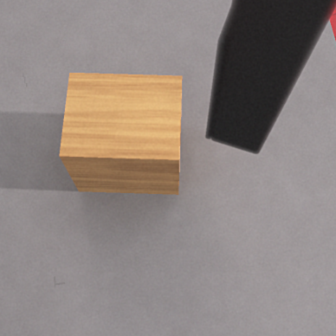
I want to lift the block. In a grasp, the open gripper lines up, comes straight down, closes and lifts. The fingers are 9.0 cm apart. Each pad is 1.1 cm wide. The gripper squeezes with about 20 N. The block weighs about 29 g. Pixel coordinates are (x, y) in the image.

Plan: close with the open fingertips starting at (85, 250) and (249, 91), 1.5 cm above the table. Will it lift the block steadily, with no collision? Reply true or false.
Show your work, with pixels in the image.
Way in: clear.
The fingers overlap it by 2.1 cm from their tips.
They meet a corner or a slope.
That's too steep for friction to hold.
Answer: false
